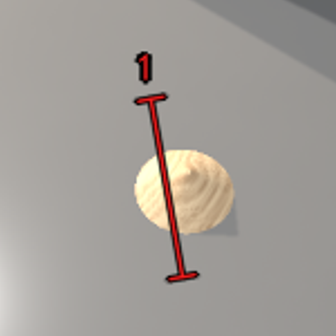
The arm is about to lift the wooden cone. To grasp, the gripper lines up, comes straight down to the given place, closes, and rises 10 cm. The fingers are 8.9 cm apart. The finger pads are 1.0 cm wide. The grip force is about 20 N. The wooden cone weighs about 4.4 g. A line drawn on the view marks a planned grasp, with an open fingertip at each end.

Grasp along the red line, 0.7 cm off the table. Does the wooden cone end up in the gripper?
No.
